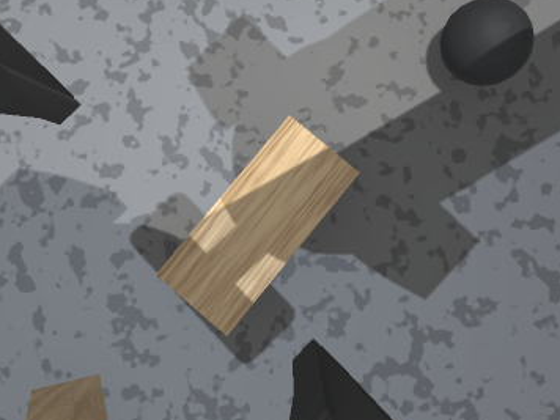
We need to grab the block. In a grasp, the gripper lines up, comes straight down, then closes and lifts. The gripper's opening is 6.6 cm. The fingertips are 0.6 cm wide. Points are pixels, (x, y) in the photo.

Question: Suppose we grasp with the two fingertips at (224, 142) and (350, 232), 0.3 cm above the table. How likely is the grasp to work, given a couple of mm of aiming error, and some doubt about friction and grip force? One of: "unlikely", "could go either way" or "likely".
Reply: likely
